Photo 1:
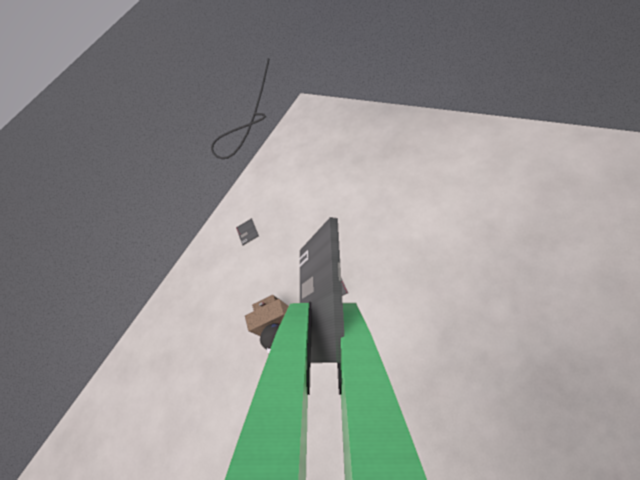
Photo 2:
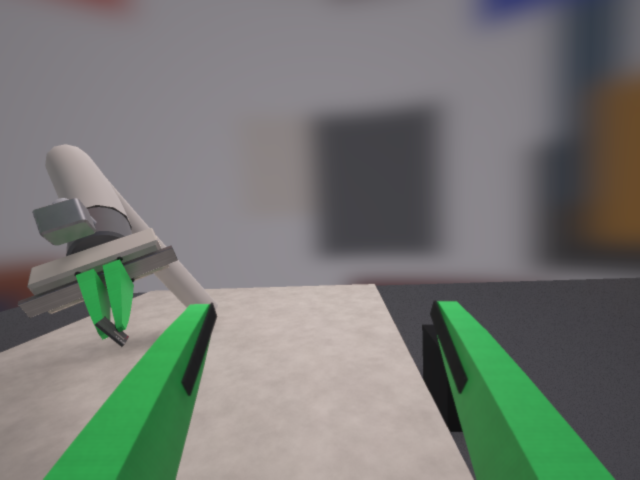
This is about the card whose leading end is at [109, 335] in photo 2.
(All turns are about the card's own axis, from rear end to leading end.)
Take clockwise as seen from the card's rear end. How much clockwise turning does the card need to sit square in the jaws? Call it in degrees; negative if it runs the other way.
-21

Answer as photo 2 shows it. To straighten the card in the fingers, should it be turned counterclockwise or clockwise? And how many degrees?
21 degrees clockwise

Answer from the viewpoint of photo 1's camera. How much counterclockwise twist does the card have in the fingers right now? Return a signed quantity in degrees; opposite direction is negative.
-21
